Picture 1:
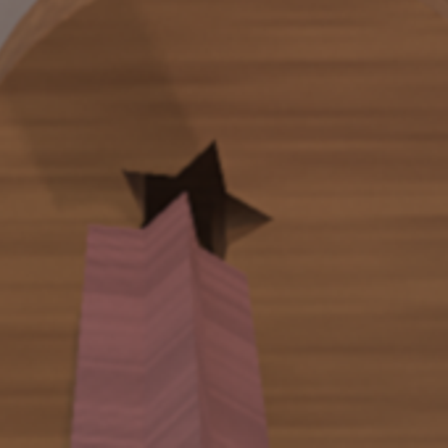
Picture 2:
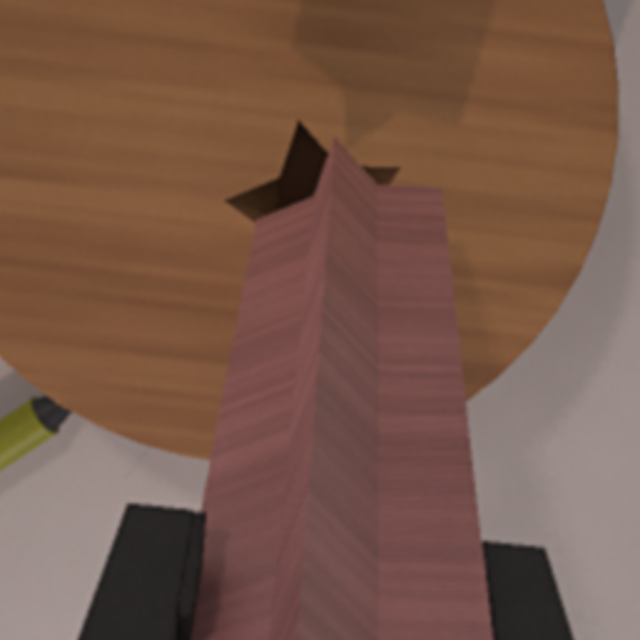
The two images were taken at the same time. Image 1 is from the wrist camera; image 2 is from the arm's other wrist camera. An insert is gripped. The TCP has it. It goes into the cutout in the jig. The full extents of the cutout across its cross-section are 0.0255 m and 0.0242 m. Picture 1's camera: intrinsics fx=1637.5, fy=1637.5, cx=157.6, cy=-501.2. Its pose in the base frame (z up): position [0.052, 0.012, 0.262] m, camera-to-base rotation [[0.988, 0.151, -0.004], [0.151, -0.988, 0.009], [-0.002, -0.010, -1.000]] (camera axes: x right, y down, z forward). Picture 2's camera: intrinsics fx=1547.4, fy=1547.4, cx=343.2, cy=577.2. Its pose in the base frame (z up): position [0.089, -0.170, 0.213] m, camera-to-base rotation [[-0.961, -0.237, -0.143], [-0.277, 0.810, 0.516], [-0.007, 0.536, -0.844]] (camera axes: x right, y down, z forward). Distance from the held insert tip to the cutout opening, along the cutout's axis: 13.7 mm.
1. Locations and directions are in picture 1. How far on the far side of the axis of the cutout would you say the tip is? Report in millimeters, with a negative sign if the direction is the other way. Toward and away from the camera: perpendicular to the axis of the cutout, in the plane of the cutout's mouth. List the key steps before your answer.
Picture 1: tip at [159, 275], cutout at [190, 219]
Picture 2: tip at [354, 232], cutout at [317, 212]
Let g be the gap along the axis, d the offset away from picture 1's camera, and s the offset to the right in picture 1
s ≈ -4.9 mm
In picture 1 it looks 7.5 mm out along the axis: 0.39 g + 0.92 d + 0.02 s = 7.5
In picture 2 it looks 2.4 mm out along the axis: 0.33 g - 0.94 d - 0.04 s = 2.4
Solving: g = 13.7 mm, d = 2.5 mm
So: +2.5
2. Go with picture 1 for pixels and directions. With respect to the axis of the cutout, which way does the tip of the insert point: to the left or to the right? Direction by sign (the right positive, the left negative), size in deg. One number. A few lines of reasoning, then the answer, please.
Tip at [159, 275]
30 mm back along its center line: [161, 380]
If it were straight, that would be at [158, 380]
The difference has a component of 2.4 px to the right
At about 7.55 px/mm, that's 2.4 / 7.55 = 0.3 mm
Its rear end leans asin(0.3 / 30) = 1° that way, so its tip points to the left
So: -1
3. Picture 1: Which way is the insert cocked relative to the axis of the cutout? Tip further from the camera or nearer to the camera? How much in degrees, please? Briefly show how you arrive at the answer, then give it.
Tip at [159, 275]
30 mm back along its center line: [161, 380]
If it were straight, that would be at [158, 380]
The difference has a component of 0.0 px further from the camera
At about 7.59 px/mm, that's 0.0 / 7.59 = 0.0 mm
Its rear end leans asin(0.0 / 30) = 0° that way
So: 0°
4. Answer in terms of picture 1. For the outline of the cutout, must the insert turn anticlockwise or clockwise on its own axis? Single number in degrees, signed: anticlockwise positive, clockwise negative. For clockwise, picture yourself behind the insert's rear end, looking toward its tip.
0
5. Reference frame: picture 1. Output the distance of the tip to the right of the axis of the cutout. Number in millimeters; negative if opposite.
-4.9
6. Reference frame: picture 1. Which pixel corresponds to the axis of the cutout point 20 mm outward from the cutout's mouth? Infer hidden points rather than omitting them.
[192, 278]
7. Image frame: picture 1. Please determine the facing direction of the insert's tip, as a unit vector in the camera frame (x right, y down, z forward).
[-0.01, 0.01, 1.00]
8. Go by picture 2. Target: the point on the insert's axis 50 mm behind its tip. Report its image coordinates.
[348, 395]
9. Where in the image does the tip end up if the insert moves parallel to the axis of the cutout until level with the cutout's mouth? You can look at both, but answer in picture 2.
[354, 199]
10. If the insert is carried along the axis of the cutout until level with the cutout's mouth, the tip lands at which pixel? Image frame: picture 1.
[159, 235]
